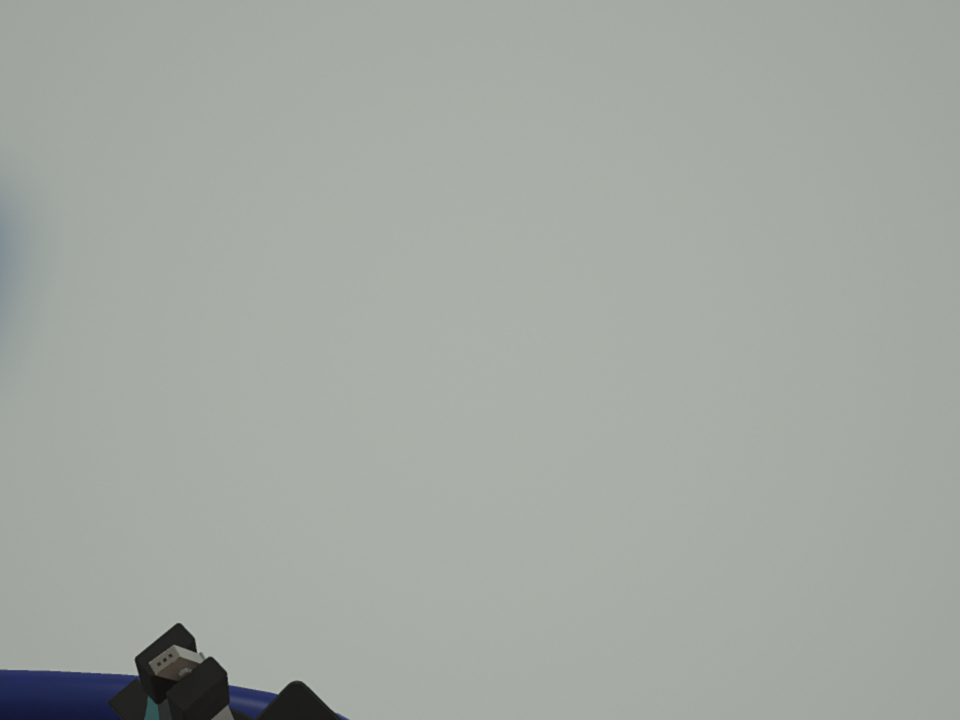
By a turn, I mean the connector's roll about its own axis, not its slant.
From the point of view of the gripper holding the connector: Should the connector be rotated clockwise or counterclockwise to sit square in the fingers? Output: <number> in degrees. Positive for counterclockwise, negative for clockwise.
-11.1
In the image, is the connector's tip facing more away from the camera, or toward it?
Toward
